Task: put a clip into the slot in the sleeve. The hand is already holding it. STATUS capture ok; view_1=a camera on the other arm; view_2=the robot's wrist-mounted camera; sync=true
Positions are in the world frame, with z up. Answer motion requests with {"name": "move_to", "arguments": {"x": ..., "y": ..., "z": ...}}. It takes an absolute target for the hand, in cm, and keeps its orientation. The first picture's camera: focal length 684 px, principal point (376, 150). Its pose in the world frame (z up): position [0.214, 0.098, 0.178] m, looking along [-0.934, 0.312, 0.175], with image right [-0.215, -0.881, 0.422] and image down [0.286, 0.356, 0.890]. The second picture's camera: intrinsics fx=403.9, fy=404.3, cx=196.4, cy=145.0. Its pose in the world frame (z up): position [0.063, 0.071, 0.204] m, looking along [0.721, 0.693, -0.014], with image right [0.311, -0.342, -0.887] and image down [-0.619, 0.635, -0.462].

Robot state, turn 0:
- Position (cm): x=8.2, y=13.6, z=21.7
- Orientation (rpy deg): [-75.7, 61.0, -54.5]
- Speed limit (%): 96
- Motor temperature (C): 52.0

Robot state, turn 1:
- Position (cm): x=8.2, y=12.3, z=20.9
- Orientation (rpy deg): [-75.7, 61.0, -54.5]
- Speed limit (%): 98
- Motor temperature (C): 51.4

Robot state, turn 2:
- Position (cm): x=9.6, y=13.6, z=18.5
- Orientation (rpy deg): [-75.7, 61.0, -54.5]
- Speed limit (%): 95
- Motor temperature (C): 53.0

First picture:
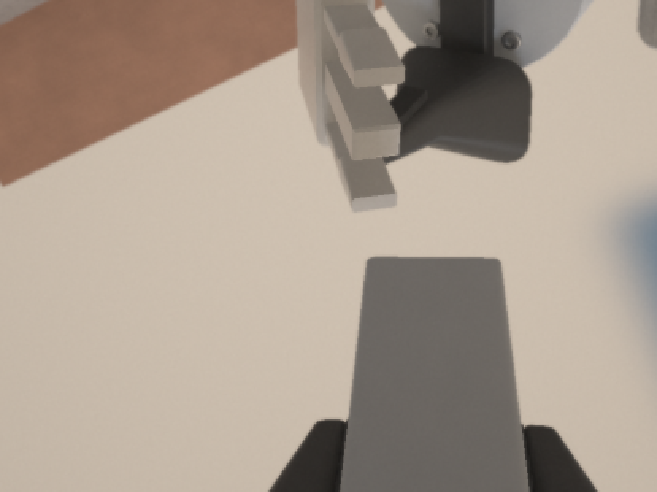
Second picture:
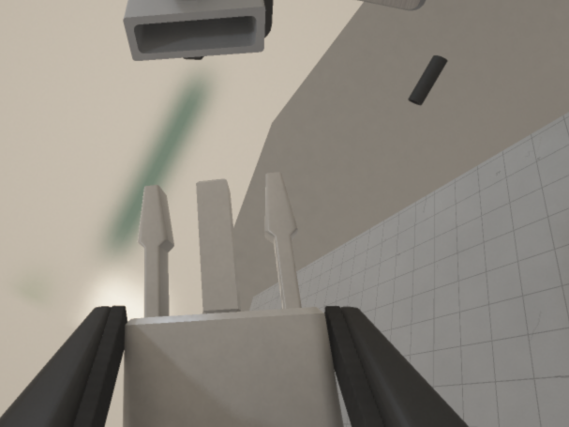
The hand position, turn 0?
x=8.2, y=13.6, z=21.7
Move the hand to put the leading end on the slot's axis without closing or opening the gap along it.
{"name": "move_to", "arguments": {"x": 9.4, "y": 13.0, "z": 19.1}}
